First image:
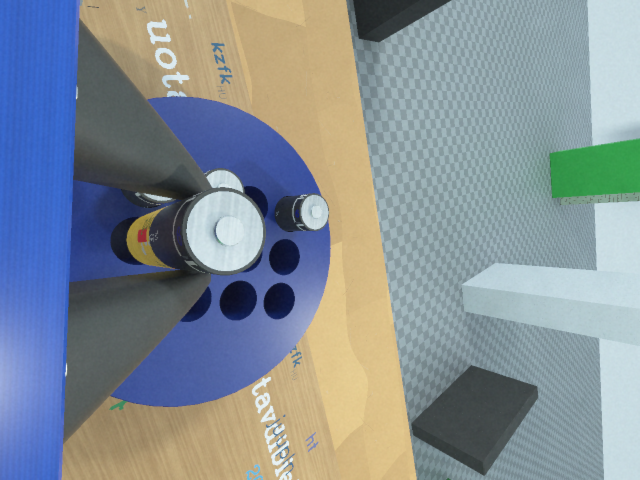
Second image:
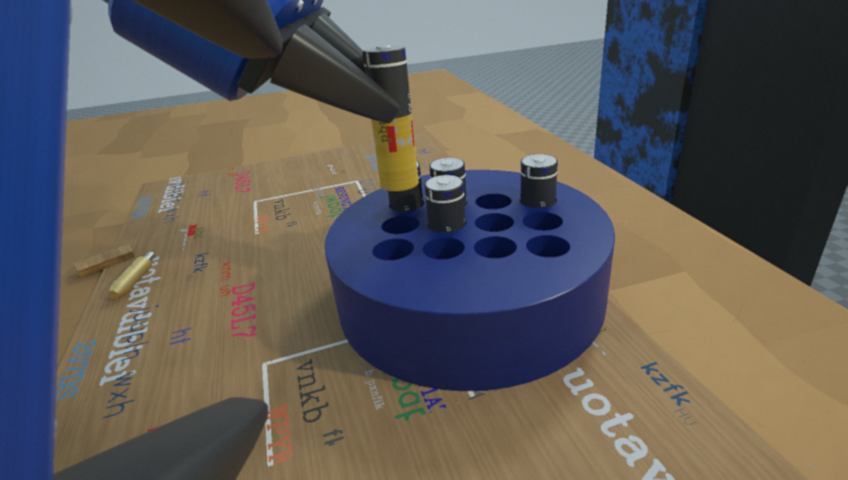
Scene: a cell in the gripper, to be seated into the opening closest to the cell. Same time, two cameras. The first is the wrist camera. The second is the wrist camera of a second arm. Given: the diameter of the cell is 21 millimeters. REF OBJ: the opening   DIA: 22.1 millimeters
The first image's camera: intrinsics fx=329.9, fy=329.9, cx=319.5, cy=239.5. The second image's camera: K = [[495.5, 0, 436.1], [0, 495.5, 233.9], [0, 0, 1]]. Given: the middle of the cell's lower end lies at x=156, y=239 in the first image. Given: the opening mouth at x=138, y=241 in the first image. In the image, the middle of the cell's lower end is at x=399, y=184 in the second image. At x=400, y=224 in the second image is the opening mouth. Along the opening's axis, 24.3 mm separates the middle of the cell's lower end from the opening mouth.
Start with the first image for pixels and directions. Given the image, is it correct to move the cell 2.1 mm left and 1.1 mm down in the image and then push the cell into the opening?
Not yet. Swing the cell's back end 3° down in the image, pivoting on its tip. Then make that move, and guide it straight in.

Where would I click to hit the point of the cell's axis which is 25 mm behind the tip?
x=173, y=237

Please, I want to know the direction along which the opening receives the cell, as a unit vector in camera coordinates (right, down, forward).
[-0.63, -0.02, 0.78]

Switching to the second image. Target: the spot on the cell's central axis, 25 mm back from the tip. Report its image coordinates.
x=394, y=139

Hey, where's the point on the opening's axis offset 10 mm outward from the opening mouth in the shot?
x=398, y=208

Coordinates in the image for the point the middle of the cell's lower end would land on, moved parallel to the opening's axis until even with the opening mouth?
x=404, y=223

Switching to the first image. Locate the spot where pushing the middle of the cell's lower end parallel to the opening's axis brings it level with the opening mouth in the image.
x=143, y=238

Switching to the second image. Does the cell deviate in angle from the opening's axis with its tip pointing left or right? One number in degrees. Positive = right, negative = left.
0
